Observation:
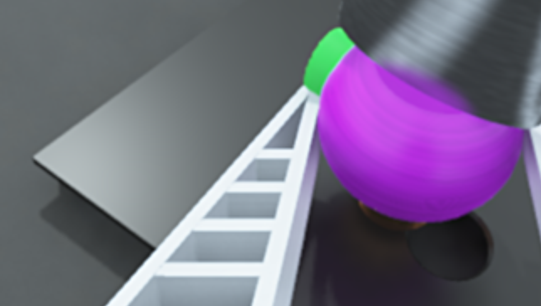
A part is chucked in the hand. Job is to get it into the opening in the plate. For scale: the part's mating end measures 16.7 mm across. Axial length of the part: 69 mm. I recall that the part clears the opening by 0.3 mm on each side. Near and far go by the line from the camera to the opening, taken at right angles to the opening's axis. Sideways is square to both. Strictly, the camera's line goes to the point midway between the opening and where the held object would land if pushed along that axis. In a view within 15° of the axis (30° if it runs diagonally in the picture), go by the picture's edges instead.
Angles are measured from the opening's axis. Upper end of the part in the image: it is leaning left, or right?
left
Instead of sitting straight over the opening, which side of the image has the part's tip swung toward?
Right
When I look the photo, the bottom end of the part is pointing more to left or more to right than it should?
right
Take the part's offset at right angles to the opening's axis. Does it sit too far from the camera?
Yes.
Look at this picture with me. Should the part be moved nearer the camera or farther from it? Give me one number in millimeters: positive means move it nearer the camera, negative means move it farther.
+2 mm
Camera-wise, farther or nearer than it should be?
Farther
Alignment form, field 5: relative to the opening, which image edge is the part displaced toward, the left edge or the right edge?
Left edge
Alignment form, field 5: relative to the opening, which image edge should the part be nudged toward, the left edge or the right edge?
Right edge
